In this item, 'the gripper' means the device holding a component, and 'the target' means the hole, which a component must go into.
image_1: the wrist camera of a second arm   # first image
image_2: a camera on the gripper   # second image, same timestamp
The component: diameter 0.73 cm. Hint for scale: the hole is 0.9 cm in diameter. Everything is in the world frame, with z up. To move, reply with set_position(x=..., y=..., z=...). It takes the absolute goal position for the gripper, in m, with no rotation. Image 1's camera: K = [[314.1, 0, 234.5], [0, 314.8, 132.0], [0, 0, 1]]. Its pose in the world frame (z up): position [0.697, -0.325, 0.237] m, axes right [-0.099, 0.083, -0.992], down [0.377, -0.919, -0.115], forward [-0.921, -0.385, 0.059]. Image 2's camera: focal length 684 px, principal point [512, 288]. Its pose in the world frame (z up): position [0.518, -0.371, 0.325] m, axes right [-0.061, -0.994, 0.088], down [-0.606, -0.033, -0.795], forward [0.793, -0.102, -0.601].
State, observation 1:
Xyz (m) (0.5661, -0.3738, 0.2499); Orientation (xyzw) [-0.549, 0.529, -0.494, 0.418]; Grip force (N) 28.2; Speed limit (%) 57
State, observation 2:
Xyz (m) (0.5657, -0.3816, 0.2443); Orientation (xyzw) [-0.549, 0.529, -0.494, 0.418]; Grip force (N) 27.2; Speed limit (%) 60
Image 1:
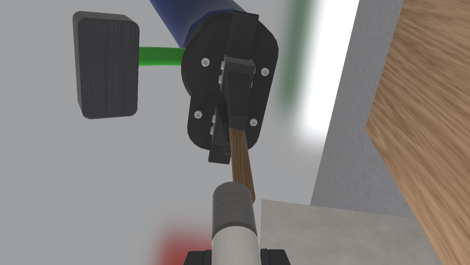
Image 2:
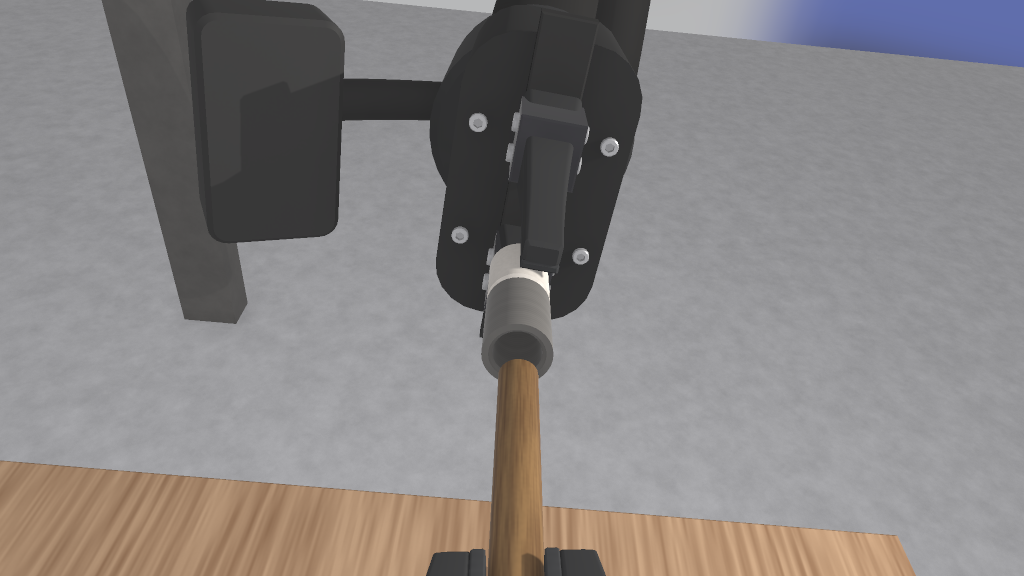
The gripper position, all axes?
(0.5657, -0.3816, 0.2443)
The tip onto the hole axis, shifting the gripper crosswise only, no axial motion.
set_position(x=0.5664, y=-0.3811, z=0.2486)
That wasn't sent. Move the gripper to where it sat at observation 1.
set_position(x=0.5661, y=-0.3738, z=0.2499)
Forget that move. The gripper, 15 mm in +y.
set_position(x=0.5657, y=-0.3666, z=0.2443)
